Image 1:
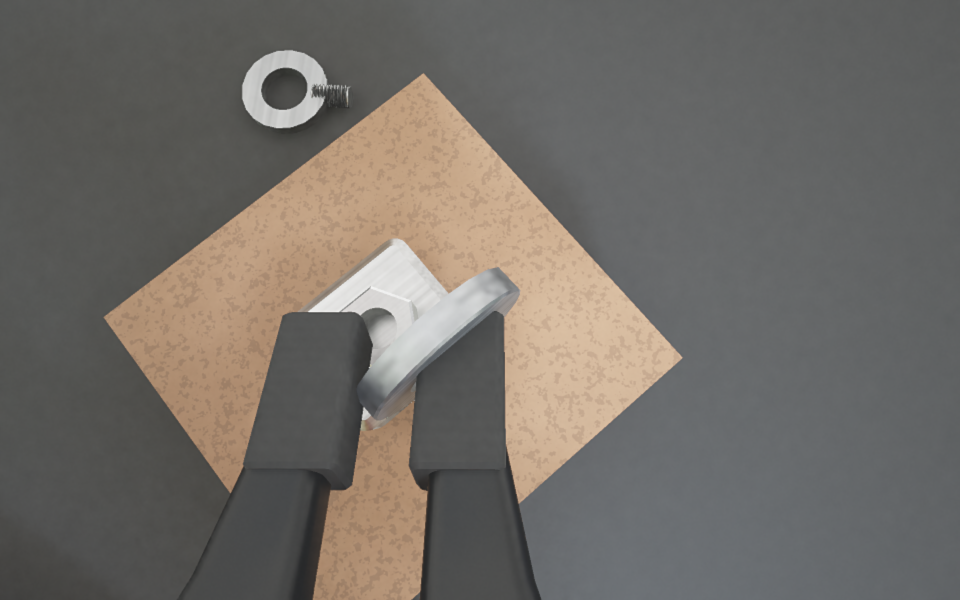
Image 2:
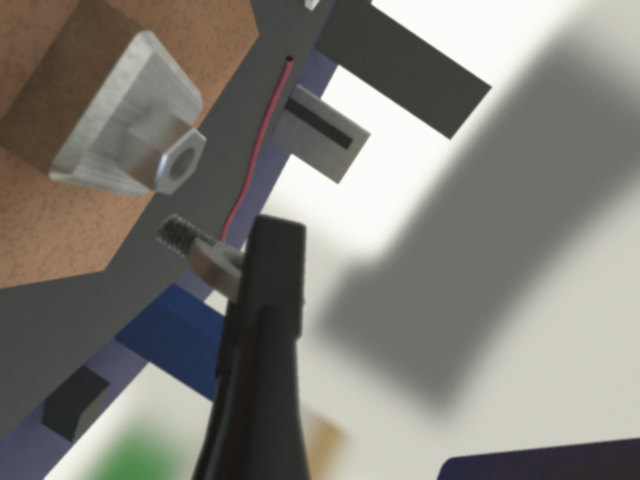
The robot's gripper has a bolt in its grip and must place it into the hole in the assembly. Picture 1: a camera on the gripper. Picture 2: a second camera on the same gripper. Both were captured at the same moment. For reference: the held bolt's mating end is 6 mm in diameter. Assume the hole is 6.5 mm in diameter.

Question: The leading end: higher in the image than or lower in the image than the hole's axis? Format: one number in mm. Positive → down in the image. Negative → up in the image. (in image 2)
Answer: 11

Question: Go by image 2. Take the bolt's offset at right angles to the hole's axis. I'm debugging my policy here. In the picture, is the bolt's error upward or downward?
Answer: Downward

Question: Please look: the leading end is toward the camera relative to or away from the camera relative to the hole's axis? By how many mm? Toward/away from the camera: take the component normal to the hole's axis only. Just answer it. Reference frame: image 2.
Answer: away, 8 mm

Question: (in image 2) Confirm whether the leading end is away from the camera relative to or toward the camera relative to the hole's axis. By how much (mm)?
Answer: away, 8 mm

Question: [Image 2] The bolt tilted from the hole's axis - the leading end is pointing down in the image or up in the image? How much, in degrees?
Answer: down, 1 degree
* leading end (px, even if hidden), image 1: (453, 357)
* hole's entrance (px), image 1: (376, 328)
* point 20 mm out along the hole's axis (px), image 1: (343, 306)
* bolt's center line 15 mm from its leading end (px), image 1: (443, 347)
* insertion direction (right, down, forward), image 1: [0.01, 0.18, 0.98]
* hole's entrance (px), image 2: (182, 164)
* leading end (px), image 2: (165, 226)
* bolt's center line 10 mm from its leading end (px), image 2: (212, 255)
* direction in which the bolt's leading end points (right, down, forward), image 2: [-0.85, -0.53, -0.01]
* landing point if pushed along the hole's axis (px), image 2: (160, 223)
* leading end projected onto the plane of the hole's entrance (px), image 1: (454, 358)

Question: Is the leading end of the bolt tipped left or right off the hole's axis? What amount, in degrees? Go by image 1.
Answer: right, 1 degree
